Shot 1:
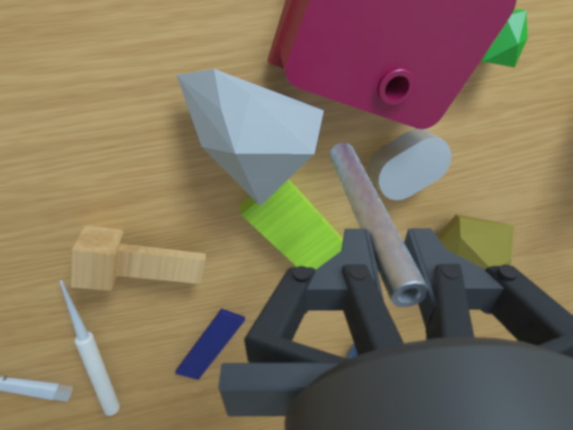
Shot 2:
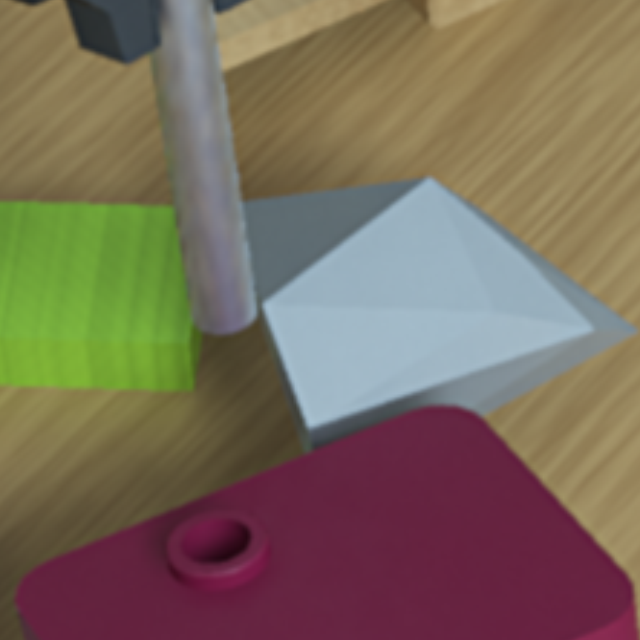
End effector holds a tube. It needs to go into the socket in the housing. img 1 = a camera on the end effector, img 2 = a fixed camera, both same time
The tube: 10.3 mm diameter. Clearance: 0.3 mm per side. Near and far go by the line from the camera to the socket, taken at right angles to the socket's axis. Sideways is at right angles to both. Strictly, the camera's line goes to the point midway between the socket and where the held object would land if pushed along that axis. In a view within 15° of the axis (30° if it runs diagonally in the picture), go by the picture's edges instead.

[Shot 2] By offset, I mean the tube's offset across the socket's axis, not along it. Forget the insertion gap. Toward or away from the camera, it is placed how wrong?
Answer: Too far away from the camera

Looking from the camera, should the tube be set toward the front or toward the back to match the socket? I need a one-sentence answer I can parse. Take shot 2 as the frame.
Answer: It should be set toward the front.

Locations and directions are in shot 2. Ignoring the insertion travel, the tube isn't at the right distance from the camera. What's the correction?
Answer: Bring it closer to the camera.

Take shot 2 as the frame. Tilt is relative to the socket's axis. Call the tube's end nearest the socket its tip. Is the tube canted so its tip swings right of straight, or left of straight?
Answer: Left

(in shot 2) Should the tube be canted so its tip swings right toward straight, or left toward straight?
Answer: Right

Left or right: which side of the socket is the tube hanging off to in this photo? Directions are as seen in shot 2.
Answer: right

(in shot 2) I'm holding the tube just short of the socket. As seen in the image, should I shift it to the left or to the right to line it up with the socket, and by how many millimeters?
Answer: To the left, 8.0 mm

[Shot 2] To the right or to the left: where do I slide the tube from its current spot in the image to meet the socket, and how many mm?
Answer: To the left, 8.0 mm

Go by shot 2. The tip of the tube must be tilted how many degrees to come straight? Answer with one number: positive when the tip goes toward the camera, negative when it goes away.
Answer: +2°

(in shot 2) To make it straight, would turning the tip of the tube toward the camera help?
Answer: Yes
